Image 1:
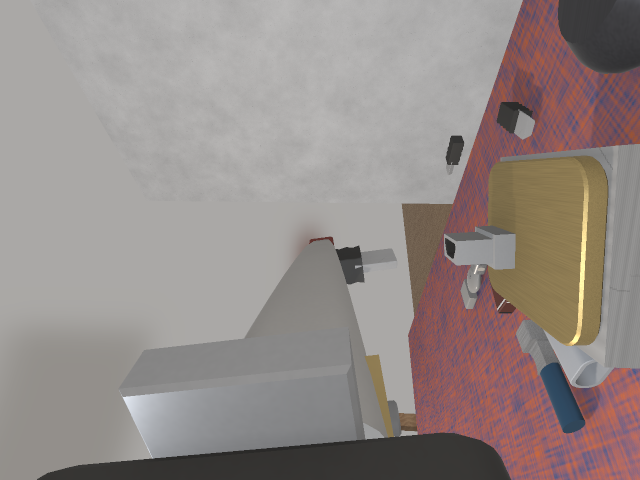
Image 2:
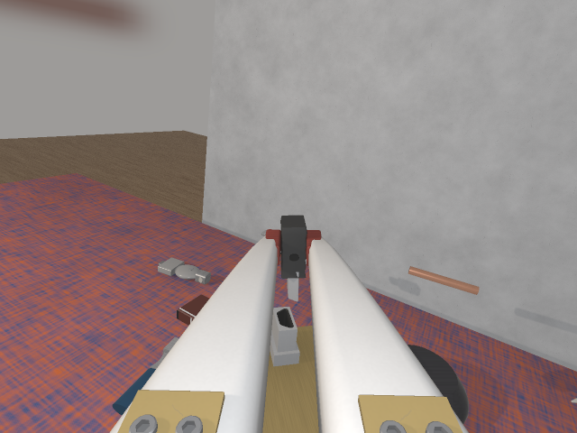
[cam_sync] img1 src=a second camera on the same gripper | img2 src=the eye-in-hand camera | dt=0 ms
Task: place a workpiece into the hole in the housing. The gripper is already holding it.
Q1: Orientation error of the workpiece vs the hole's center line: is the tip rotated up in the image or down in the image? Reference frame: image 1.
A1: Up

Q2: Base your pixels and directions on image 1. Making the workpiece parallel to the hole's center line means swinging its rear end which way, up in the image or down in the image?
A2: Up

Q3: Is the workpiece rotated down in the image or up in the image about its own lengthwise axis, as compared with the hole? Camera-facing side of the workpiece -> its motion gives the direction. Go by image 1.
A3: Down

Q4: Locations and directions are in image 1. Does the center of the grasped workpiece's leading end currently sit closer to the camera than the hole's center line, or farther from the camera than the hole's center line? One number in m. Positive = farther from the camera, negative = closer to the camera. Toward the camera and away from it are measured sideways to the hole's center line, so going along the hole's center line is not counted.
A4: -0.012
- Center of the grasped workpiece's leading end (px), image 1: (395, 259)
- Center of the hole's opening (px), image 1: (449, 248)
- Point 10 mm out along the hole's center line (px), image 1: (426, 250)
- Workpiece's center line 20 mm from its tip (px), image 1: (345, 265)
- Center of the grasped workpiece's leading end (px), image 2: (292, 293)
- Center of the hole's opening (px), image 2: (284, 318)
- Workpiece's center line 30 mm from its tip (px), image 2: (293, 238)
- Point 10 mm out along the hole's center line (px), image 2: (285, 302)
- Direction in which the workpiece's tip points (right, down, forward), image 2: [-0.01, 0.91, 0.40]
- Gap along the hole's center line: 0.025 m
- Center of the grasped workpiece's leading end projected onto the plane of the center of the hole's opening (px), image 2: (288, 333)
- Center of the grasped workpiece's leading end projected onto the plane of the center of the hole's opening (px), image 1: (458, 255)

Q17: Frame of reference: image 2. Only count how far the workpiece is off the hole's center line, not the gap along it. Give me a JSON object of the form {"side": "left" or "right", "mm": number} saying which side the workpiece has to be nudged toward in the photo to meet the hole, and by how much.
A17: {"side": "left", "mm": 3}
